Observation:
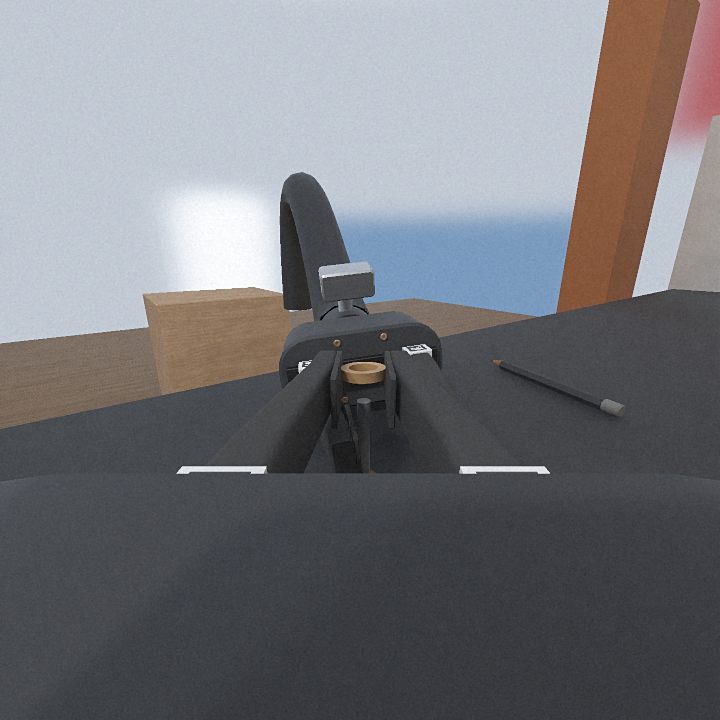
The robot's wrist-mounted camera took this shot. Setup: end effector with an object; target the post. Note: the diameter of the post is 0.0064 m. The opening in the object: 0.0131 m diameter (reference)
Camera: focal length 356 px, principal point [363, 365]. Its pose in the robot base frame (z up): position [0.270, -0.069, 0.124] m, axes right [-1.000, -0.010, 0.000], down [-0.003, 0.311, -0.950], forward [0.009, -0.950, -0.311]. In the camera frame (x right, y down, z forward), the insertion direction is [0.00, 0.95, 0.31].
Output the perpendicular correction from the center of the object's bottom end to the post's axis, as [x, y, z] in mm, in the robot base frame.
[0.0, -1.9, 0.0]
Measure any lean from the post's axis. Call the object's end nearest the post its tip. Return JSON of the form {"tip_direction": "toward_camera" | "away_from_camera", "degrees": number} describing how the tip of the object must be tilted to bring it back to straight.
{"tip_direction": "away_from_camera", "degrees": 3}
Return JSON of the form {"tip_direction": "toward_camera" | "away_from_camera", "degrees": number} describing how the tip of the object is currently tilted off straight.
{"tip_direction": "toward_camera", "degrees": 3}
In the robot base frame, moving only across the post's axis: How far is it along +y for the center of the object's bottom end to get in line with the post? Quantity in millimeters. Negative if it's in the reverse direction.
-1.9
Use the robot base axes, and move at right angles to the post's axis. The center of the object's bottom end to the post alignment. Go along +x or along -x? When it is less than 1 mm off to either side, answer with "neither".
neither
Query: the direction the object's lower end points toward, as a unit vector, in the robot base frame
[-0.02, 0.06, -1.00]
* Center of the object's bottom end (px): [363, 377]
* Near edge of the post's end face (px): [363, 403]
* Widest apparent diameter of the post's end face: 14 px
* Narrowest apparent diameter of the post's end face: 6 px
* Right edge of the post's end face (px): [370, 400]
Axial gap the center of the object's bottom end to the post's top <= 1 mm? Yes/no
No
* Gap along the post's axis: 12.1 mm
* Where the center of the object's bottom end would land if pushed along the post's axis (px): [363, 402]
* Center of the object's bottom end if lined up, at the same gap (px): [363, 376]
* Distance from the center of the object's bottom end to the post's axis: 1.9 mm
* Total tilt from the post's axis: 4 degrees
